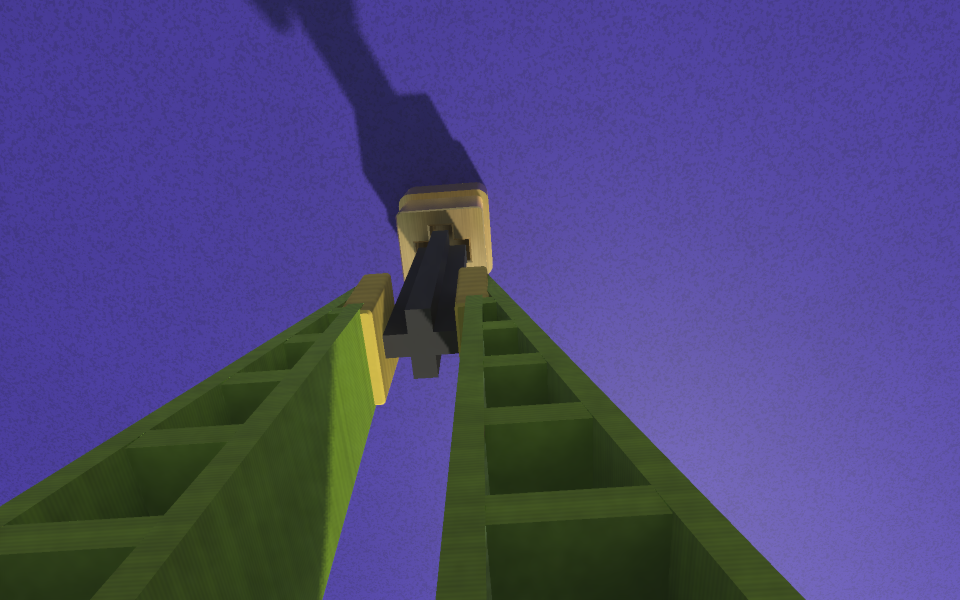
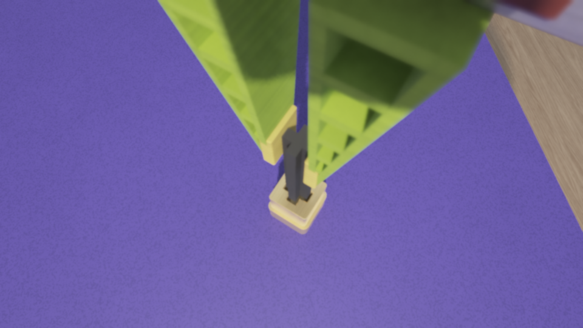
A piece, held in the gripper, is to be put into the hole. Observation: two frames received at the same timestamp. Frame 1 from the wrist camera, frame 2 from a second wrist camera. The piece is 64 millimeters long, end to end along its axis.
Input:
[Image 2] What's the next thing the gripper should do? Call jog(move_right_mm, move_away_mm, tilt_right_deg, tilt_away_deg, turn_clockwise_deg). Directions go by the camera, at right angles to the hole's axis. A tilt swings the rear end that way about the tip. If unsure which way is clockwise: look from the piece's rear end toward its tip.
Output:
jog(0.0, 0.1, 0, 0, 0)
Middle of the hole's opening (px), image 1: [442, 252]
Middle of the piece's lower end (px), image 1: [442, 253]
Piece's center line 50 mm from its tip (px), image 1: [428, 315]
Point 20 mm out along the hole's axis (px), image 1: [438, 271]
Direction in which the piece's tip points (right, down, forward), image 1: [-0.01, -0.35, 0.94]
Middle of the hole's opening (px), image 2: [298, 190]
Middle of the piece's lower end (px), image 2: [298, 189]
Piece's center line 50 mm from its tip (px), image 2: [299, 155]
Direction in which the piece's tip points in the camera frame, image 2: [0.01, 0.38, 0.92]
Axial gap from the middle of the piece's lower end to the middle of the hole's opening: 1.7 mm
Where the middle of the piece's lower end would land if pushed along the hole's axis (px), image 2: [298, 190]
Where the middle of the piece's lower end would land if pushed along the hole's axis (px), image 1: [443, 252]
